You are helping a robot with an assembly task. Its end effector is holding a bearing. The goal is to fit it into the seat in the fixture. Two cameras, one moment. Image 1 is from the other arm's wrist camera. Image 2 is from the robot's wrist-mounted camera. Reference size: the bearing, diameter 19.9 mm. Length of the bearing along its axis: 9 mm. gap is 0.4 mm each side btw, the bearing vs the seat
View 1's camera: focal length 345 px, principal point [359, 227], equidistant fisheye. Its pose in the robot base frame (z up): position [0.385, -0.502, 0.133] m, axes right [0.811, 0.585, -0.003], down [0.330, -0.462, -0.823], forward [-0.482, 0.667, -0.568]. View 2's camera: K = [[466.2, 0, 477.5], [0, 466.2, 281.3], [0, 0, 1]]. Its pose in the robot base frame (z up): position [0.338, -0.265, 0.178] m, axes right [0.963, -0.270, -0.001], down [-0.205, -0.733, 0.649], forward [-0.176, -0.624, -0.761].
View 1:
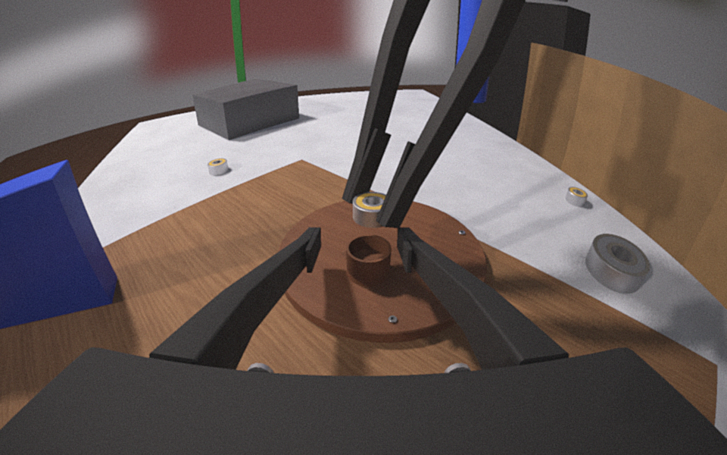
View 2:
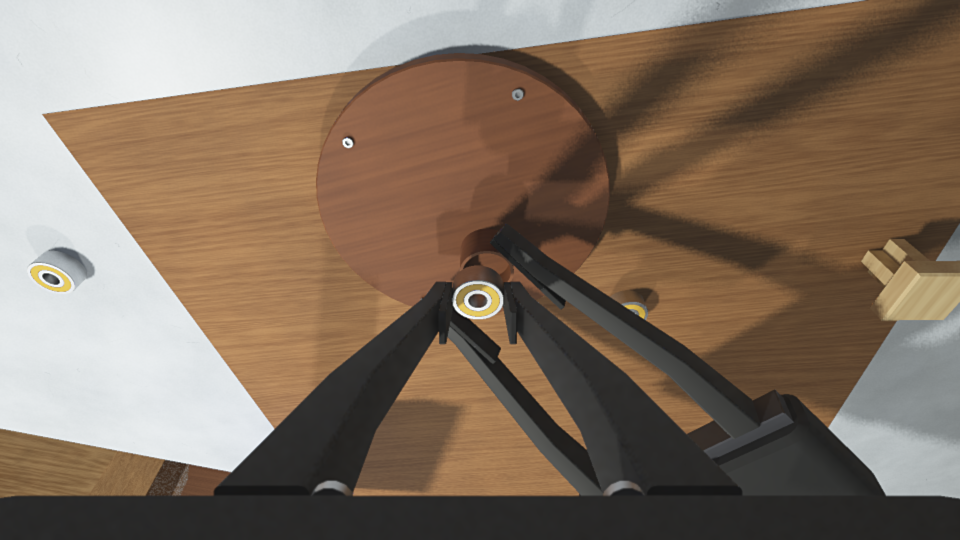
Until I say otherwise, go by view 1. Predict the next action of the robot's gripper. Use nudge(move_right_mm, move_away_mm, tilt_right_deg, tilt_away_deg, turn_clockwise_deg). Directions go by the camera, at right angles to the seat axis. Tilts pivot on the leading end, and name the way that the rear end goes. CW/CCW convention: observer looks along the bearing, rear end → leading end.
nudge(-1.7, -6.3, 0, -1, 0)
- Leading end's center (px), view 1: [372, 216]
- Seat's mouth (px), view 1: [368, 247]
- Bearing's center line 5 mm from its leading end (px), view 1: [373, 208]
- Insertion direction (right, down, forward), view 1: [0.00, 0.82, 0.57]
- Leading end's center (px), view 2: [478, 285]
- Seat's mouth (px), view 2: [486, 272]
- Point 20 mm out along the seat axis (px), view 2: [487, 305]
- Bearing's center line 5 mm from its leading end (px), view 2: [478, 293]
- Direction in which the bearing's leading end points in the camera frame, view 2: [0.01, -0.64, 0.77]
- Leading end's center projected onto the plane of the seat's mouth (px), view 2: [478, 262]
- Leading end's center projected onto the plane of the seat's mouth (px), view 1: [372, 240]
